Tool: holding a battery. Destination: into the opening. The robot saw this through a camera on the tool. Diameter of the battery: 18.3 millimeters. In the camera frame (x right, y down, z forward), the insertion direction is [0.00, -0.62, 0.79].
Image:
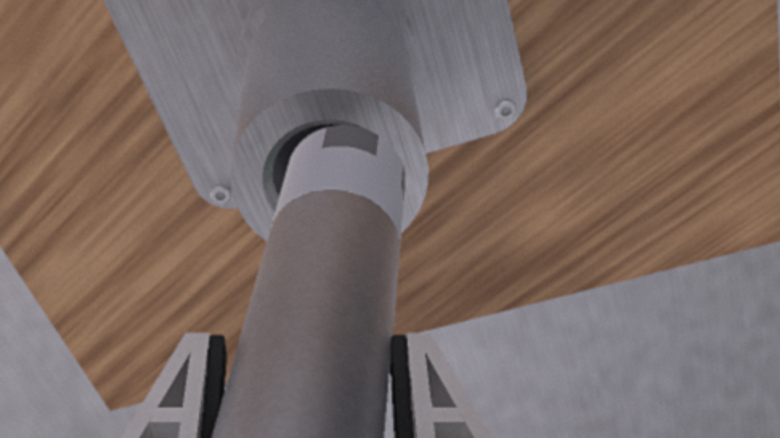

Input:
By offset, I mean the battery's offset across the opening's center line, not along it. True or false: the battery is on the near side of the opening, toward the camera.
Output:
True
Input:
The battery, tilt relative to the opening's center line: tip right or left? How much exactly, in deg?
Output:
7 degrees right
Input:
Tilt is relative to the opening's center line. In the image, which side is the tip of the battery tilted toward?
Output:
Right
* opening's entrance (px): (329, 180)
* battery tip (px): (346, 177)
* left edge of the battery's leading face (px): (288, 176)
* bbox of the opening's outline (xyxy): [272, 128, 386, 228]
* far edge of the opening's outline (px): (331, 228)
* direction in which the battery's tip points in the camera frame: [0.12, -0.62, 0.78]
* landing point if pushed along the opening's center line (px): (344, 137)
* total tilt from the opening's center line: 7 degrees
